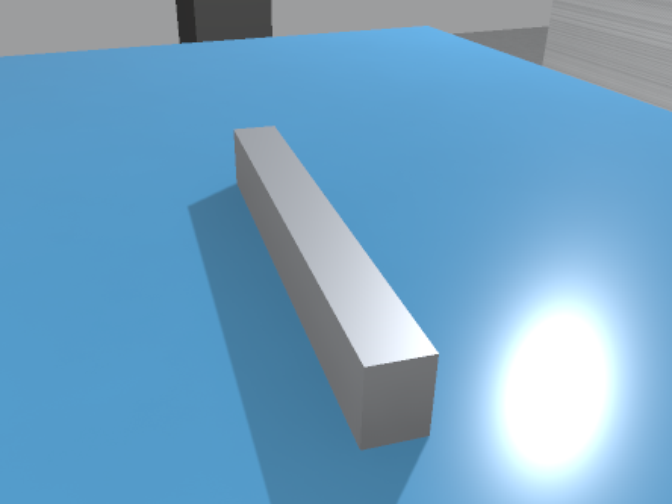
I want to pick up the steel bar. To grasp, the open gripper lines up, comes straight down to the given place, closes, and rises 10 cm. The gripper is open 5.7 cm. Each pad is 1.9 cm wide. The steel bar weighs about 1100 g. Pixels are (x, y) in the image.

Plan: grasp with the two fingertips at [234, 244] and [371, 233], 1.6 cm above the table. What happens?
It's held firmly, and lifts cleanly.
